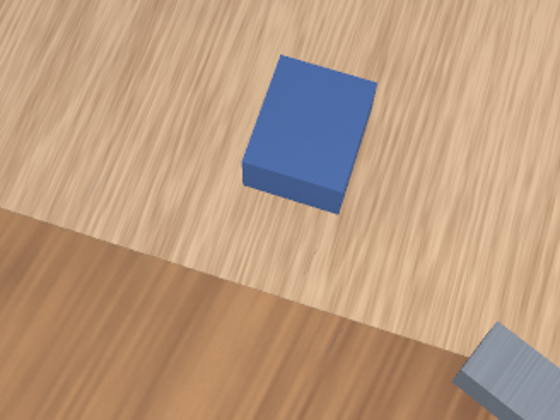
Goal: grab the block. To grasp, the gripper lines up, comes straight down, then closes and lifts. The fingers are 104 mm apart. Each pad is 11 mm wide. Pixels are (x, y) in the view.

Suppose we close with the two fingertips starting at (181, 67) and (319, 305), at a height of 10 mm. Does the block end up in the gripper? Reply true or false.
false
